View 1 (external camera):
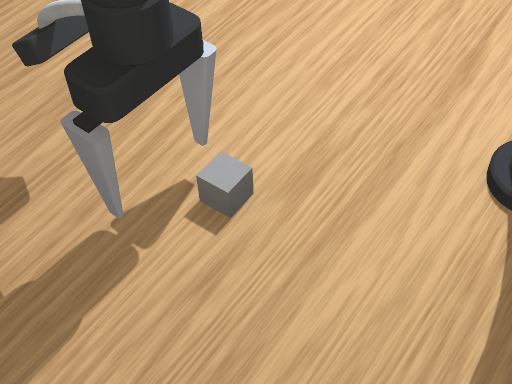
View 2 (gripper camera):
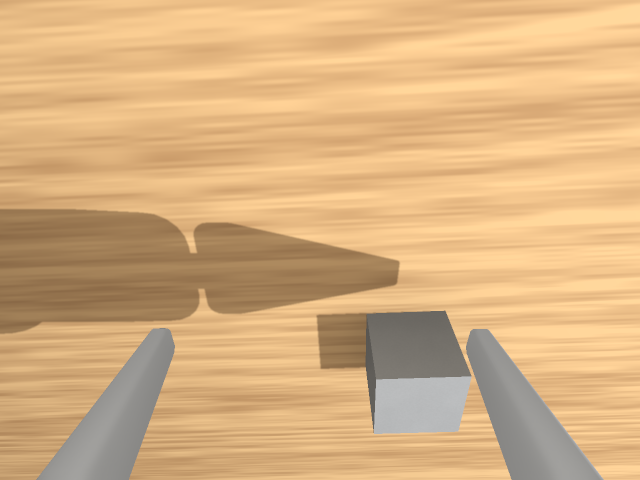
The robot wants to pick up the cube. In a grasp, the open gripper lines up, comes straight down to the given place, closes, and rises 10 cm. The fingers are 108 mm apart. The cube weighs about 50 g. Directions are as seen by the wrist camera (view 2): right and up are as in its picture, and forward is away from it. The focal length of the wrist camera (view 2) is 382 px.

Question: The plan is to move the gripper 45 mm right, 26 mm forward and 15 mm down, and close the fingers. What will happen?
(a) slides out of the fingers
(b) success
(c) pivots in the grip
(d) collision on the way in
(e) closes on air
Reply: b

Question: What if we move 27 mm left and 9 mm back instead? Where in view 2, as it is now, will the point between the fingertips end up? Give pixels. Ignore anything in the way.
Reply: [241, 345]
